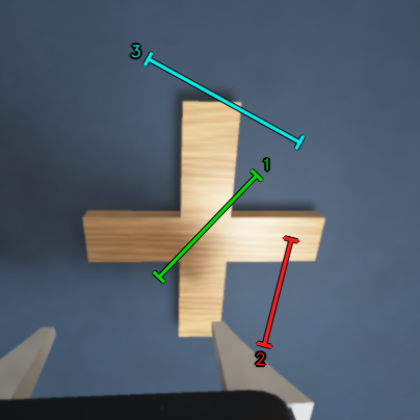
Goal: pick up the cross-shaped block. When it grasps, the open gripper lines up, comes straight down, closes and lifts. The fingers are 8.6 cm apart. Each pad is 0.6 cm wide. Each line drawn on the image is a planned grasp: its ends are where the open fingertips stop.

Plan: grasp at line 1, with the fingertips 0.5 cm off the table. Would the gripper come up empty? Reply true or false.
false
